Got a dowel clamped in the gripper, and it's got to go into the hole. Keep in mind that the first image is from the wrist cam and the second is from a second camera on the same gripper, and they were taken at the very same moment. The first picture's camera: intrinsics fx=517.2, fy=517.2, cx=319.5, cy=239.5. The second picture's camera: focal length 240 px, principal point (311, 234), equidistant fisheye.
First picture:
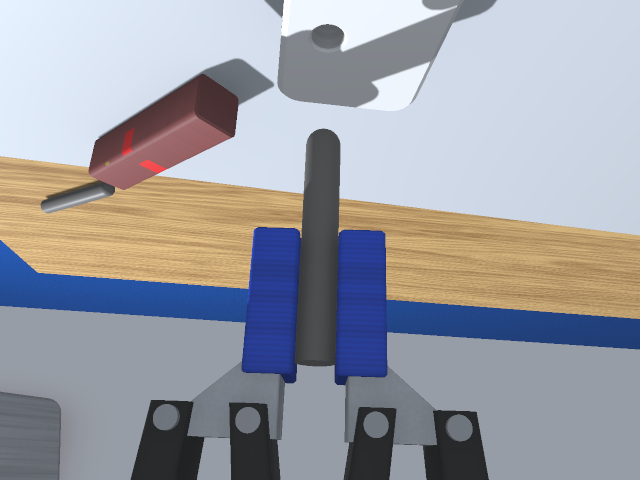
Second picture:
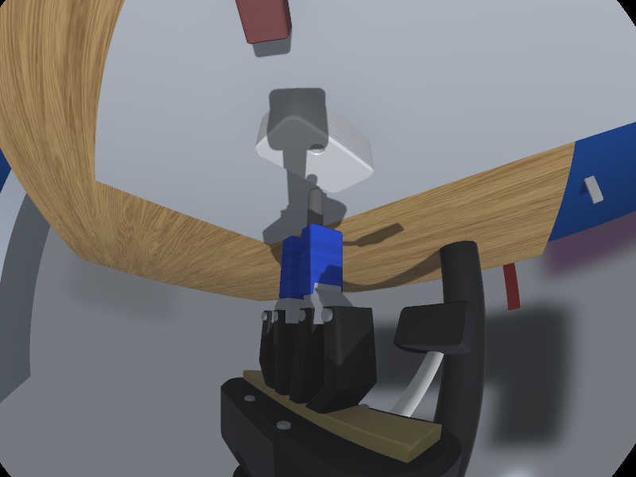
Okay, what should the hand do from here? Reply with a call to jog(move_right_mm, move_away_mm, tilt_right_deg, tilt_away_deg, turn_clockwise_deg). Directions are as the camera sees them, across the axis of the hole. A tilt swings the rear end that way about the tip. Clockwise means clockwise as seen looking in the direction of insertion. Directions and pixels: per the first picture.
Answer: jog(0.1, 0.1, 0, 0, 0)
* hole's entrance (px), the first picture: (327, 38)
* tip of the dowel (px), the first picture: (323, 131)
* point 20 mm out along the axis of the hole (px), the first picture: (325, 101)
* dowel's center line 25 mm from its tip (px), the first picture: (320, 225)
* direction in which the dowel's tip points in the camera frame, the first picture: [0.04, -0.93, 0.37]
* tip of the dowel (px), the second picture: (316, 188)
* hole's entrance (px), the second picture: (317, 149)
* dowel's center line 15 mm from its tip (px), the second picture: (315, 213)
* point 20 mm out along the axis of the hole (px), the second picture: (316, 175)
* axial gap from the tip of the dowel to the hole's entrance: 29.0 mm
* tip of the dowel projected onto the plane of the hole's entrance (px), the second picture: (317, 149)
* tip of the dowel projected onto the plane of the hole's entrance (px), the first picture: (327, 38)
